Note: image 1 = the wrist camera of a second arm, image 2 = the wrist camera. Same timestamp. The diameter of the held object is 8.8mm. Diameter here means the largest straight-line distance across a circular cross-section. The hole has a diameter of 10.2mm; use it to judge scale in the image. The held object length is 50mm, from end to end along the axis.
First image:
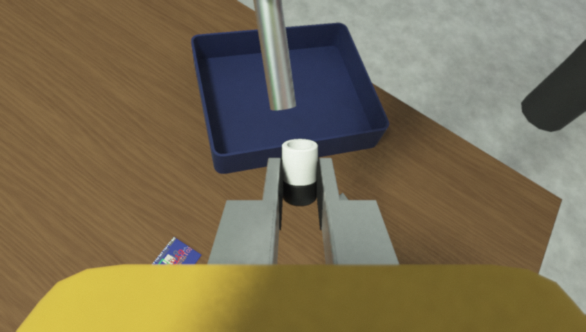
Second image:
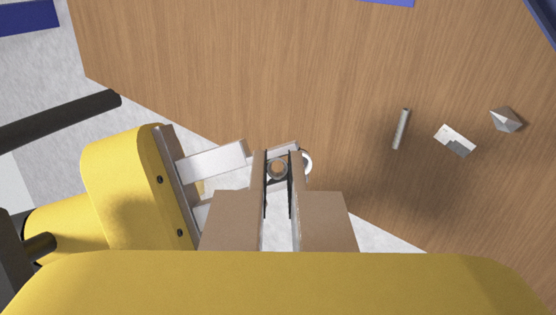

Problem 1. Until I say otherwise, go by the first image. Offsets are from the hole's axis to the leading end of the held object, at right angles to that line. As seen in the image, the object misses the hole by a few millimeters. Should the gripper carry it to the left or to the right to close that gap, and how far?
To the right, 5.9 mm

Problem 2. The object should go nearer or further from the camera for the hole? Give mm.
Further, 11.7 mm.

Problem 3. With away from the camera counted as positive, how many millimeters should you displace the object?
11.7 mm

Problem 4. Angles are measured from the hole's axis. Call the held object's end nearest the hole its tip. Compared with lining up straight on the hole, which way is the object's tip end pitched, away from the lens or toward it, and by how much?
Toward the lens, 4°

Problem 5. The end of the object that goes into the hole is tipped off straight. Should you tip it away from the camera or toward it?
away

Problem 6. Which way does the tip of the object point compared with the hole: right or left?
Right
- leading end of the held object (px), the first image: (283, 107)
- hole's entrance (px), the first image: (299, 144)
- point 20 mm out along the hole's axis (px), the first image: (299, 92)
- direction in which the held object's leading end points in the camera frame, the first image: [0.14, 0.94, 0.30]
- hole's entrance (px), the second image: (300, 164)
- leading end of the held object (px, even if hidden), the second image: (277, 166)
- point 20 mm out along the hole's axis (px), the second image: (302, 170)
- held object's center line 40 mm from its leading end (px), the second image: (277, 167)
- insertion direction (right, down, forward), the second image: [0.03, -0.13, 0.99]
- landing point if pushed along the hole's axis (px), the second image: (278, 161)
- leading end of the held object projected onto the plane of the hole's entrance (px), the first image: (284, 155)
